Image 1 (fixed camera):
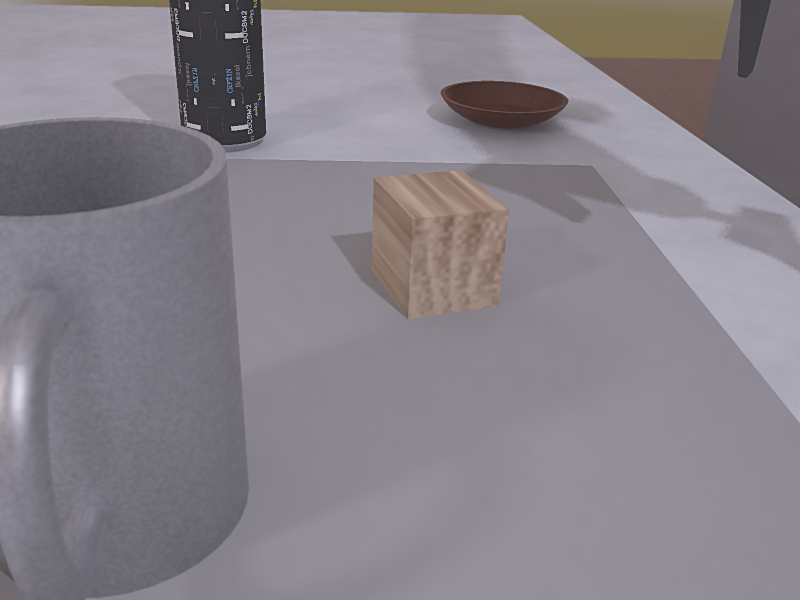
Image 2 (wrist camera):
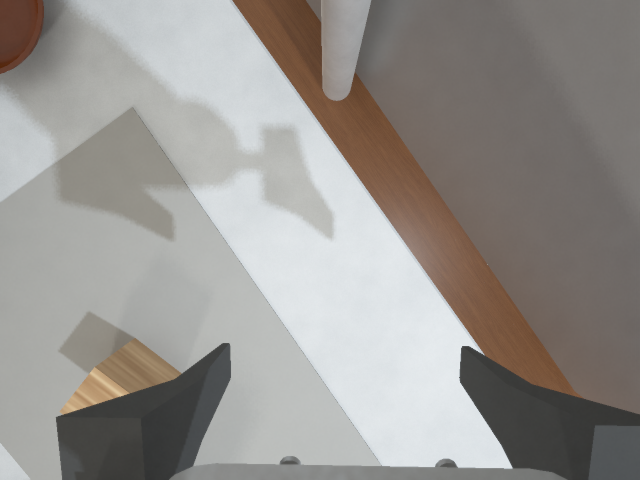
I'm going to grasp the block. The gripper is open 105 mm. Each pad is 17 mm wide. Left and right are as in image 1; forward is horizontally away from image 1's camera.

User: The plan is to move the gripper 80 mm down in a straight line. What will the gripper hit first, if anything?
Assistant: Nothing
